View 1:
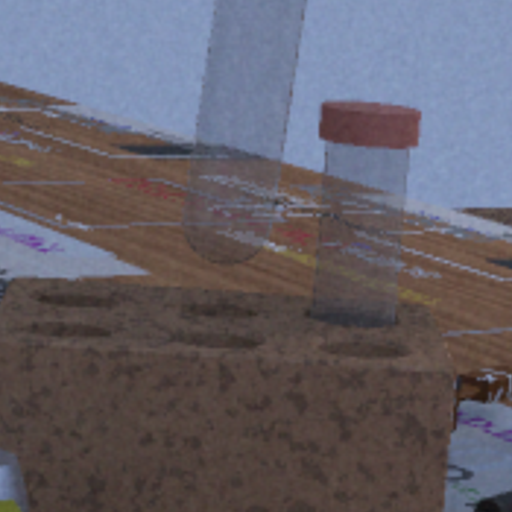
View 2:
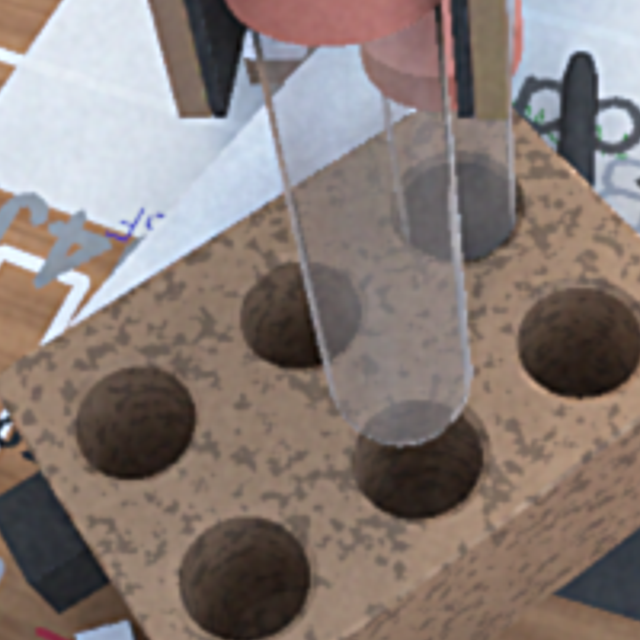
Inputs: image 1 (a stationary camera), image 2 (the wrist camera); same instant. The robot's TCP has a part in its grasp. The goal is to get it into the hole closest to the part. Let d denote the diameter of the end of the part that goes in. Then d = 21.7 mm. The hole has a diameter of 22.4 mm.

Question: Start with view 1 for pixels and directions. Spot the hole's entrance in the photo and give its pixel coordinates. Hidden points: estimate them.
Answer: (215, 336)
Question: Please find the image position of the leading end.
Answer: (220, 263)
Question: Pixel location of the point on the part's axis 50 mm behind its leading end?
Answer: (252, 60)
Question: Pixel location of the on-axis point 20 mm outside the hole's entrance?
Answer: (221, 255)
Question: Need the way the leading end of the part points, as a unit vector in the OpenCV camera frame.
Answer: [-0.15, 0.99, 0.01]
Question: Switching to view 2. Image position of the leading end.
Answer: (405, 411)
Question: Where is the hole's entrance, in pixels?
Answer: (416, 455)
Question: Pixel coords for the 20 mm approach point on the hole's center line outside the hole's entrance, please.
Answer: (405, 405)
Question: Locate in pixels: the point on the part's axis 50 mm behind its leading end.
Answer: (373, 206)
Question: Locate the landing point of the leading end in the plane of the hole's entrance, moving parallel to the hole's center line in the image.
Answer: (415, 455)
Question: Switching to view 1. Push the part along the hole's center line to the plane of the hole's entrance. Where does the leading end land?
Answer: (214, 336)
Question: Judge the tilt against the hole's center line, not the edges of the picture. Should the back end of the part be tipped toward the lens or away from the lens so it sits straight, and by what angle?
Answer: Toward the lens, 5.4°
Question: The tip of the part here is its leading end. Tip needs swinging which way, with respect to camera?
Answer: Away from the camera.
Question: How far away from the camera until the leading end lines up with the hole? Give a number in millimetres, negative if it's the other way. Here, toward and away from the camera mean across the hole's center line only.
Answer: 0.0
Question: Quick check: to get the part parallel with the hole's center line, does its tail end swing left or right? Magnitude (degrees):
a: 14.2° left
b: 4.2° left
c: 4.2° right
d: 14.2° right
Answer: b
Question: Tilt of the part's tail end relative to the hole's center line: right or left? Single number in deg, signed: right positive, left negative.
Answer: 4.2
